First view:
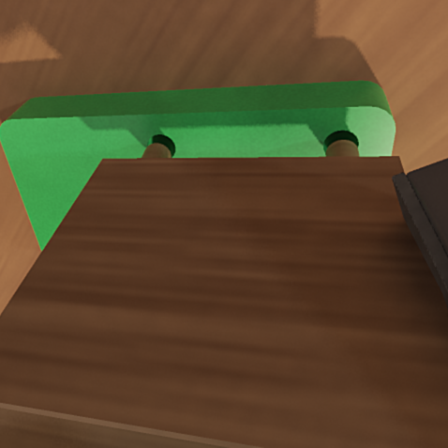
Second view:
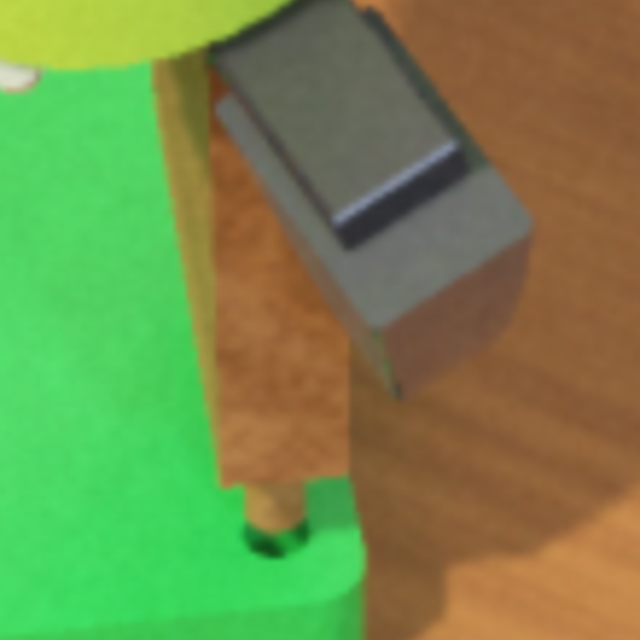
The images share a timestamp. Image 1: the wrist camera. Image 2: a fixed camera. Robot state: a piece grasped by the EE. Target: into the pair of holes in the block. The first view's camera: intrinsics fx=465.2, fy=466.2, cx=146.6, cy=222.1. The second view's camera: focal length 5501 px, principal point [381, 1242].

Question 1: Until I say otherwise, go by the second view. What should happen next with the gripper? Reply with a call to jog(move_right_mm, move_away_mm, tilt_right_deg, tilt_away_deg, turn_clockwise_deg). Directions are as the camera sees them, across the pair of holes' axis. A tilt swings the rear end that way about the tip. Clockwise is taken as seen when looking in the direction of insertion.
jog(0.0, 0.0, 0, 0, 0)
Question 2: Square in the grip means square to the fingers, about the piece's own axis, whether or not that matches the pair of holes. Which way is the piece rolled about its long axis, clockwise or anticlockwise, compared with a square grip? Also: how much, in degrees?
clockwise, 22°
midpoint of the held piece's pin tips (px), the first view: [244, 153]
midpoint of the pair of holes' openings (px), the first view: [246, 146]
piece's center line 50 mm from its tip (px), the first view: [213, 317]
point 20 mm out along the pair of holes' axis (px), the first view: [236, 193]
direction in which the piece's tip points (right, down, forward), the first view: [0.25, -0.60, 0.76]
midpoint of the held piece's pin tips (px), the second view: [250, 372]
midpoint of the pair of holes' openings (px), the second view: [250, 393]
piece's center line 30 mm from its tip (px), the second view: [245, 170]
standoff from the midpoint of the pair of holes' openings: 3.2 mm
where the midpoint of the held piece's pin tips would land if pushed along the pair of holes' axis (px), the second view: [250, 393]
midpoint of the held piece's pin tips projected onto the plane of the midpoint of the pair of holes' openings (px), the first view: [246, 146]
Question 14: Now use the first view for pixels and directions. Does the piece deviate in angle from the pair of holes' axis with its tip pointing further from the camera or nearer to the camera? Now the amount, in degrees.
0°
